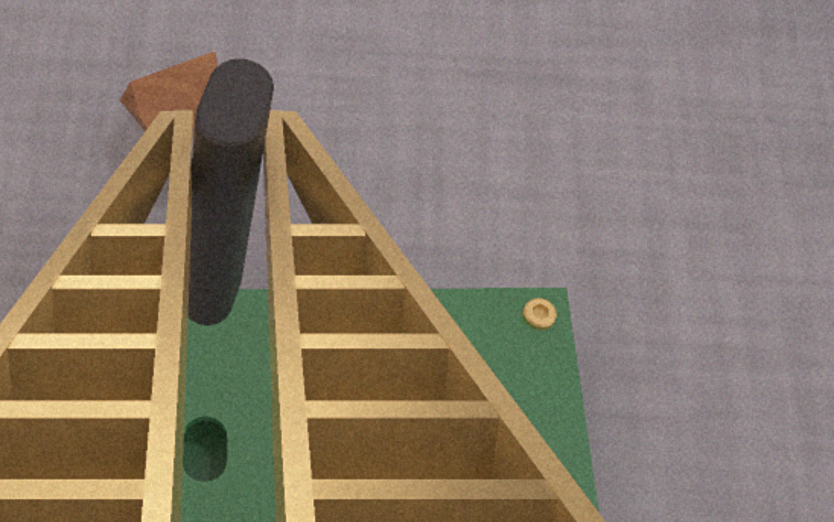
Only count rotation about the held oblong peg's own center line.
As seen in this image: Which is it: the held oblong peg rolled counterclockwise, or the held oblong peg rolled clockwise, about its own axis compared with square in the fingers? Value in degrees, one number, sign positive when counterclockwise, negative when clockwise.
-18
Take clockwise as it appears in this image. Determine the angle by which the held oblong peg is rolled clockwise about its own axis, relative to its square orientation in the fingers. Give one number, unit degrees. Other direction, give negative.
18
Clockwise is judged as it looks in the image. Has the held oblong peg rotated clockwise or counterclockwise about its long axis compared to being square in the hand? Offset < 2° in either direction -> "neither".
clockwise
